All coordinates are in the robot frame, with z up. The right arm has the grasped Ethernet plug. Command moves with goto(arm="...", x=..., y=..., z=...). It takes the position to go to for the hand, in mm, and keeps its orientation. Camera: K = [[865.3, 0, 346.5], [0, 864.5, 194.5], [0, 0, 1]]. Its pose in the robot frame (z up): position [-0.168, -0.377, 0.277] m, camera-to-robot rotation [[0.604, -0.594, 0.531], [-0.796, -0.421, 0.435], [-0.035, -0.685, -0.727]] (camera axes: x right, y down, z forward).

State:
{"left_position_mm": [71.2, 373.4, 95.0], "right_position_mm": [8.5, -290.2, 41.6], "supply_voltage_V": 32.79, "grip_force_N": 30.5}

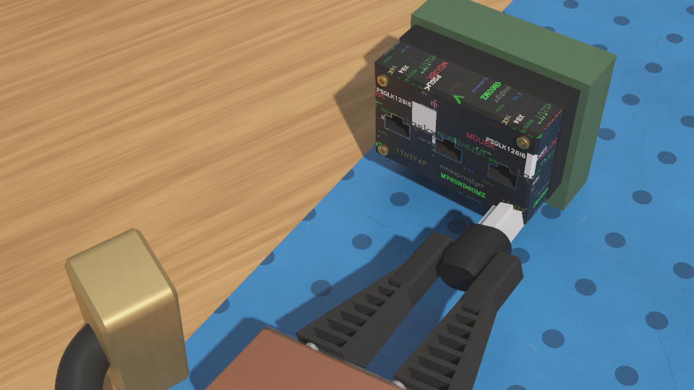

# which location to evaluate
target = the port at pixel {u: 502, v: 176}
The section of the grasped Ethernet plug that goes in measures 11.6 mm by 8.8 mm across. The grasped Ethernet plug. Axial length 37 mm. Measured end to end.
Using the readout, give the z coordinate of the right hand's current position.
41.6

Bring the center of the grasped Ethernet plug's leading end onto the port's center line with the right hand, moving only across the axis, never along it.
goto(arm="right", x=8.5, y=-277.8, z=40.4)

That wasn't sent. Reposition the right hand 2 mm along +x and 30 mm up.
goto(arm="right", x=10.5, y=-290.2, z=71.6)
